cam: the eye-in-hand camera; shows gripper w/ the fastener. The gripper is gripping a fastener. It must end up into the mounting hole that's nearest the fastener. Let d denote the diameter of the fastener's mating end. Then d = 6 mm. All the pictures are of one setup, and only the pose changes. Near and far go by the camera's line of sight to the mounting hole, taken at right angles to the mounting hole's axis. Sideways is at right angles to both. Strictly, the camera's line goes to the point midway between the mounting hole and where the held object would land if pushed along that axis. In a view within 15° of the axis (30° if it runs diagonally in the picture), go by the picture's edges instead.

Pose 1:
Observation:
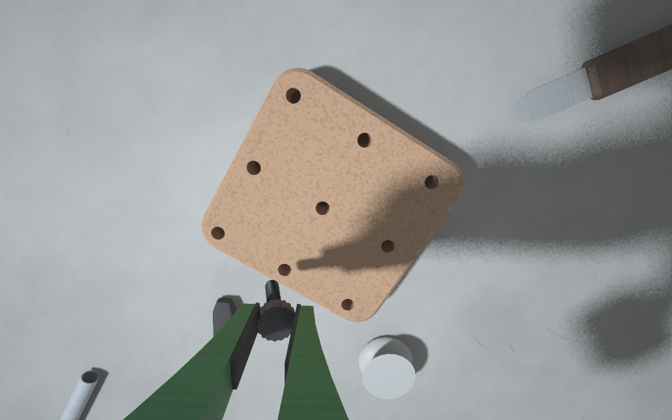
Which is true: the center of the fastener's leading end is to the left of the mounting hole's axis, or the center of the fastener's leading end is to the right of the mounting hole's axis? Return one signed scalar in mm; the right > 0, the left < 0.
-3.0
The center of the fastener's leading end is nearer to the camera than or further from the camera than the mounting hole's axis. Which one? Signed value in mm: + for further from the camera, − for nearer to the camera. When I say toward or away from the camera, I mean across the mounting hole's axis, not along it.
1.2

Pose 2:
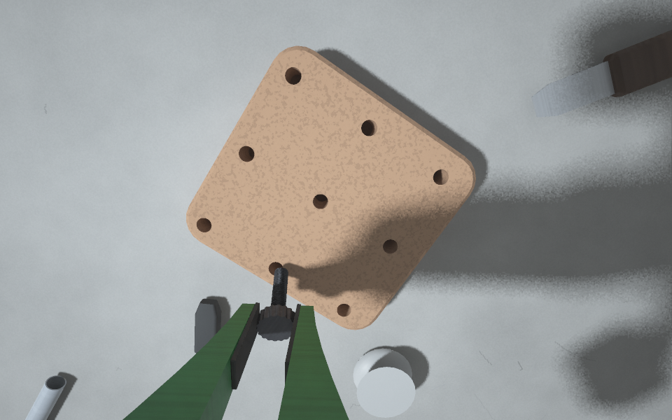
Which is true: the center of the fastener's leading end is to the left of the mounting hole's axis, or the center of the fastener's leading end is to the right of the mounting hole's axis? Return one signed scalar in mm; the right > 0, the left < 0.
2.8

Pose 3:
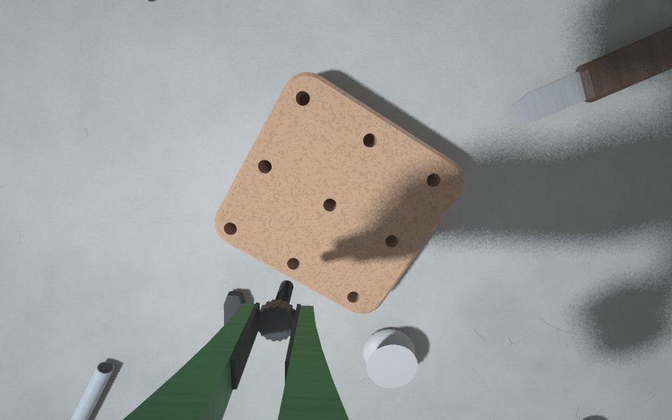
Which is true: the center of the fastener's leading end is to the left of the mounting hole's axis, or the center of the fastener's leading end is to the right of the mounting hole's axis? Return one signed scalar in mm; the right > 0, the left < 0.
0.0
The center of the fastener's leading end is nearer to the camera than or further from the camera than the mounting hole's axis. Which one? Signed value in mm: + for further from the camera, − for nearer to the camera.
0.0

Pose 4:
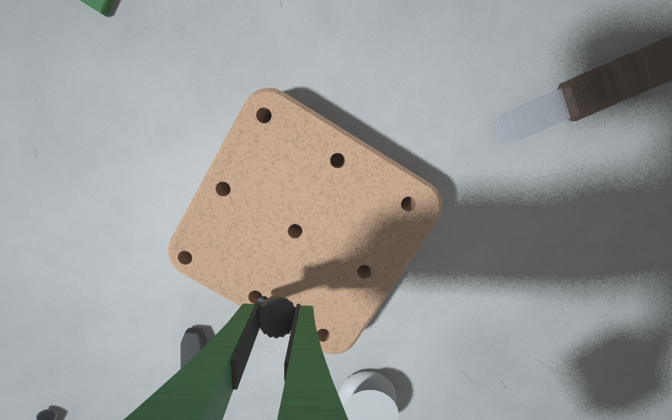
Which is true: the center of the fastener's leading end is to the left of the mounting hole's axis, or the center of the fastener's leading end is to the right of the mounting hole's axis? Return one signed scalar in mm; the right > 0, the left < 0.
4.2
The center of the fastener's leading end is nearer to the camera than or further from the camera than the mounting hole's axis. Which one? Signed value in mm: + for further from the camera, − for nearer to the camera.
-2.4

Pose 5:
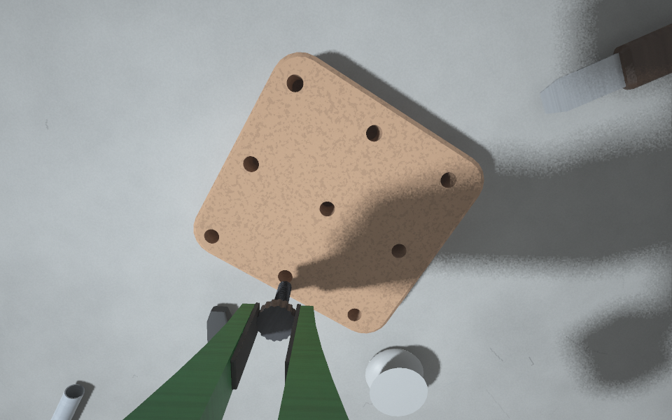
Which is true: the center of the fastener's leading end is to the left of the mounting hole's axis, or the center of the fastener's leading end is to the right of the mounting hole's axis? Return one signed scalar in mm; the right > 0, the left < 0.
1.3
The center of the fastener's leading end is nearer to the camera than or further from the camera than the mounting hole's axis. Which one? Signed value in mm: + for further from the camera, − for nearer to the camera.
4.1

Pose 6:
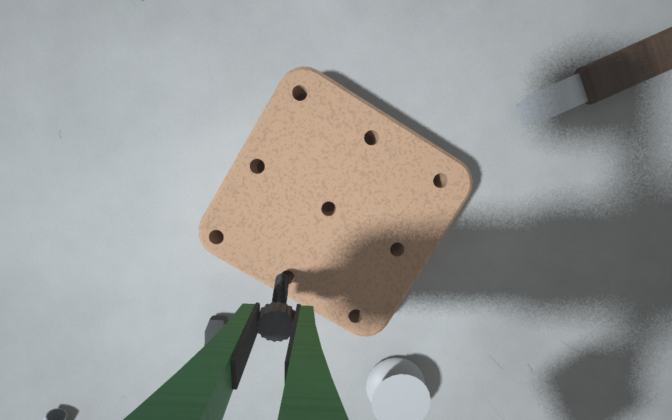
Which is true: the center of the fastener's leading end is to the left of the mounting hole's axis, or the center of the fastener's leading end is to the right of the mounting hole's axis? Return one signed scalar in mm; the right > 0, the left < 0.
-1.9
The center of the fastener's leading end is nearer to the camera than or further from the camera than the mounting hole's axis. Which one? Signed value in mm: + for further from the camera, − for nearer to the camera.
-0.1

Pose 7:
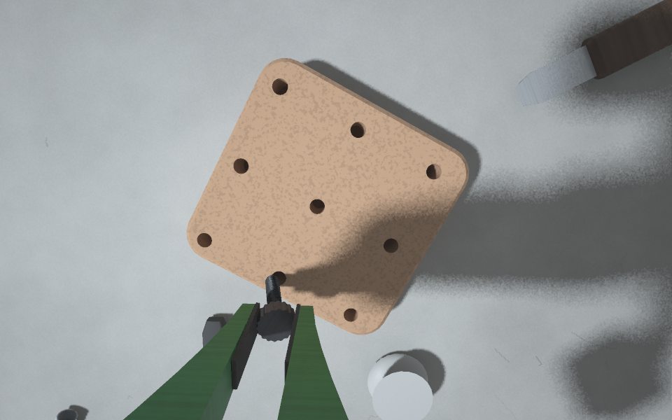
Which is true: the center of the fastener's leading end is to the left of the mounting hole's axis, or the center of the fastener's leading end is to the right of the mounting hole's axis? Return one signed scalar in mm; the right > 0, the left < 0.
-2.2
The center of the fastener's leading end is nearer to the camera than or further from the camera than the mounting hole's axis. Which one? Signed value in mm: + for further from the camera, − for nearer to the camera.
1.9

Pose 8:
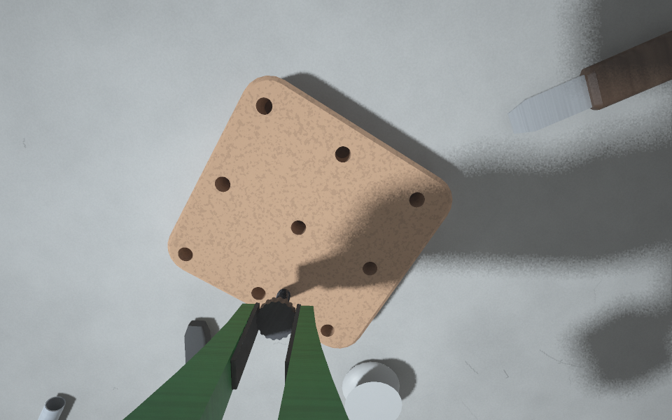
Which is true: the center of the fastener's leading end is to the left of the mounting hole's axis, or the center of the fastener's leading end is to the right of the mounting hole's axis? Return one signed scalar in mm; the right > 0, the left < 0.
10.8
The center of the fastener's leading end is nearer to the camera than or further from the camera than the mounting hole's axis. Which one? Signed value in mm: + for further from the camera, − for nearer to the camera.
-4.4
